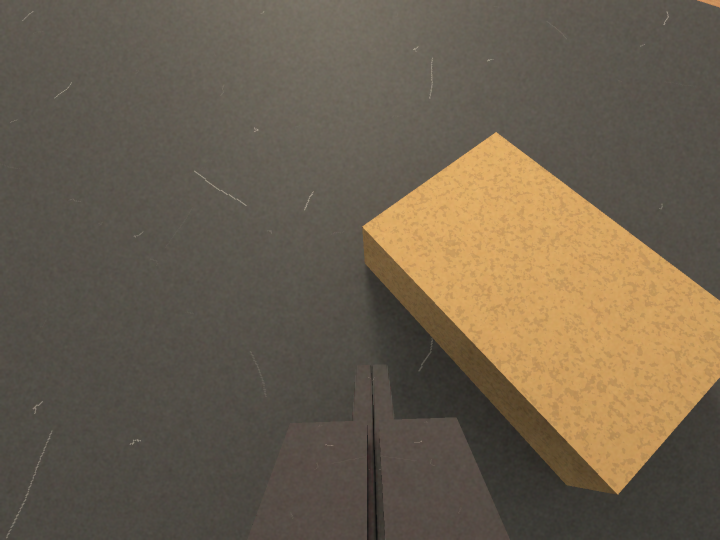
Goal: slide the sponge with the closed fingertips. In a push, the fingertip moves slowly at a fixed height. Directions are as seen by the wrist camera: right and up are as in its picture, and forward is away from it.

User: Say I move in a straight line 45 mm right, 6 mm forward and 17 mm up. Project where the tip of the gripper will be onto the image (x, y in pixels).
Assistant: [518, 338]

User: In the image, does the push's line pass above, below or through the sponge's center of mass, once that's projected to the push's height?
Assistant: Below it

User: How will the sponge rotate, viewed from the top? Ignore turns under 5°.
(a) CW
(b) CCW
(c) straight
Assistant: b
